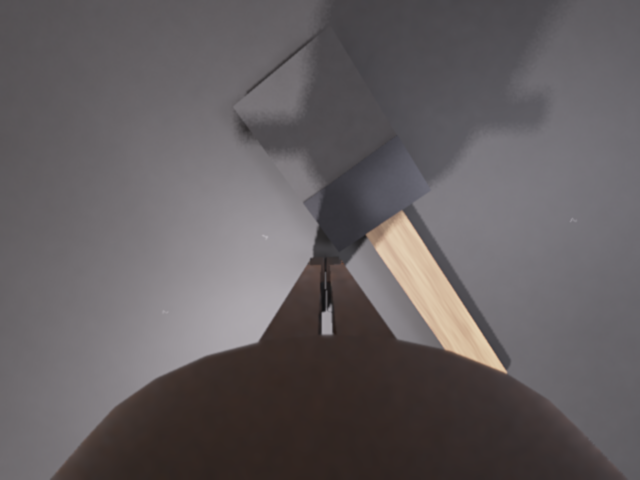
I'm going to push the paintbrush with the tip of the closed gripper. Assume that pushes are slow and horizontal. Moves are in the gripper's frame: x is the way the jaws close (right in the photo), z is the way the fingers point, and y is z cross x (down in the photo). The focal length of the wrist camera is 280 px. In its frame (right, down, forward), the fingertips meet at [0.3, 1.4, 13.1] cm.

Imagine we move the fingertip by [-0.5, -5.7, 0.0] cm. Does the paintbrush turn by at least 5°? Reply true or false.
true

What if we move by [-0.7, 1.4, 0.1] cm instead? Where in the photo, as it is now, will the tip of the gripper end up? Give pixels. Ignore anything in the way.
[312, 295]

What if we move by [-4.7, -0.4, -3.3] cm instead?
[192, 296]

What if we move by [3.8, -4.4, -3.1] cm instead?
[442, 172]
